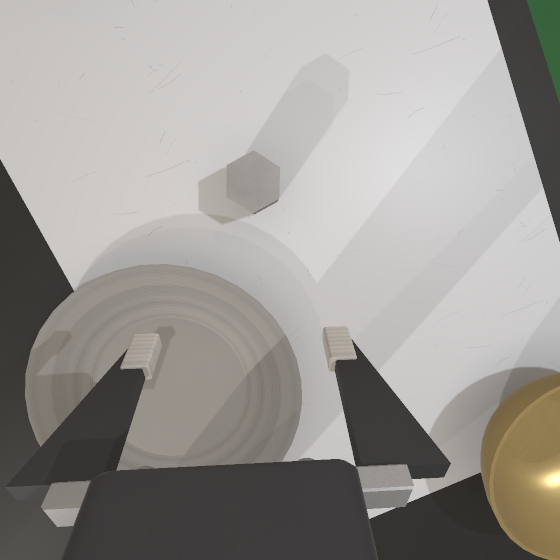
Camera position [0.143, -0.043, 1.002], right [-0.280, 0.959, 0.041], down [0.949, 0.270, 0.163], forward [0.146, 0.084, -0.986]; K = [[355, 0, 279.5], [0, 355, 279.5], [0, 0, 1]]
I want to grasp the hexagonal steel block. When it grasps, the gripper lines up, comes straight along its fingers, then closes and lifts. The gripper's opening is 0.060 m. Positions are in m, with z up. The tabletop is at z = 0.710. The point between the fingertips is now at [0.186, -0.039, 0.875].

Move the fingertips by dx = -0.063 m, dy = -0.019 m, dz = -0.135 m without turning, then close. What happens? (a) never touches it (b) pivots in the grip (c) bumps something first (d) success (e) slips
d

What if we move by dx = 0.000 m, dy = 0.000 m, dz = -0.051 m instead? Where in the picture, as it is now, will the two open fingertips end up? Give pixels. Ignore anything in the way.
[189, 306] and [306, 302]

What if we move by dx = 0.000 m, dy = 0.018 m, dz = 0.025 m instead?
[193, 381] and [388, 372]

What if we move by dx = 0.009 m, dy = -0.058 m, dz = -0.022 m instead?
[34, 306] and [179, 301]

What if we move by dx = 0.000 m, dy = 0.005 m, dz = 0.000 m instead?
[174, 343] and [334, 336]

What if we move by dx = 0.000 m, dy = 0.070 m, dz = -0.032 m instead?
[324, 354] and [448, 349]

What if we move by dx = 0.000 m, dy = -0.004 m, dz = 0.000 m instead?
[150, 337] and [313, 330]

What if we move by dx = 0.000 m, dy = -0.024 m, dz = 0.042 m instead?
[15, 370] and [258, 360]

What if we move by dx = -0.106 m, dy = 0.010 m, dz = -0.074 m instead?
[266, 114] and [377, 112]
